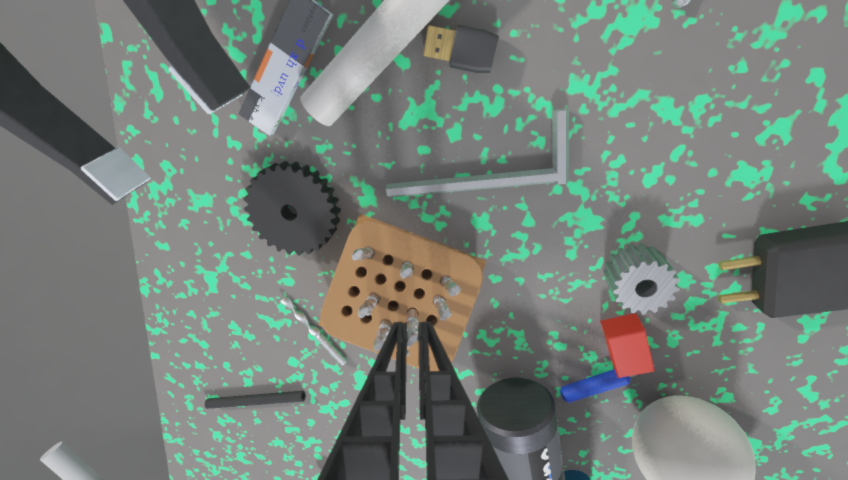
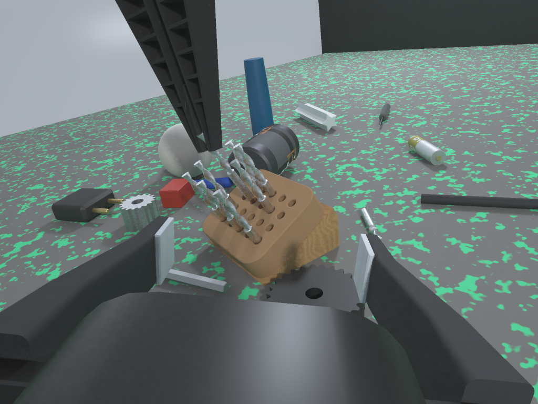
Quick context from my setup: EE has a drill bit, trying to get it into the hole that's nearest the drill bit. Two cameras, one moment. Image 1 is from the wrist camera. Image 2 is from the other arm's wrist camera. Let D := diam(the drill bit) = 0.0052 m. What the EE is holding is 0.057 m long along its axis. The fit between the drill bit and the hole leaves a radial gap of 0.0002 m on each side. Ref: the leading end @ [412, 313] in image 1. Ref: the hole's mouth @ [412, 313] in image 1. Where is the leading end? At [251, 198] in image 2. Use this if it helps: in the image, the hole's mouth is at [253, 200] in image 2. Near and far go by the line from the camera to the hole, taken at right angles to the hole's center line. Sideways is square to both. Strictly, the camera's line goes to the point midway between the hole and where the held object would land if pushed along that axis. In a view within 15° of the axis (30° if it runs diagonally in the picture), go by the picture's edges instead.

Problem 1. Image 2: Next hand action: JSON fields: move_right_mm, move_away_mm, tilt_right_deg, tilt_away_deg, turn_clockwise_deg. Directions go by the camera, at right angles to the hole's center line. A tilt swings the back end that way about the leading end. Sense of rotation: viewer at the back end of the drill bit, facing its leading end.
{"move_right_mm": 0.0, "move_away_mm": 0.0, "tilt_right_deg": 0, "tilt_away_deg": 0, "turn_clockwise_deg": 0}
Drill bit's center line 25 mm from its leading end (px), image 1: [412, 323]
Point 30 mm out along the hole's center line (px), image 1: [412, 324]
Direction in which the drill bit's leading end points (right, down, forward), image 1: [-0.01, 0.00, 1.00]
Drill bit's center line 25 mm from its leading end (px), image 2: [230, 172]
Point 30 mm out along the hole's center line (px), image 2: [228, 169]
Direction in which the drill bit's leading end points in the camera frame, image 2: [0.49, 0.64, 0.59]
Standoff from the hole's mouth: 2.5 mm
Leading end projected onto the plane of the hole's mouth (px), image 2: [253, 200]
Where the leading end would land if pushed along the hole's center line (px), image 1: [412, 313]
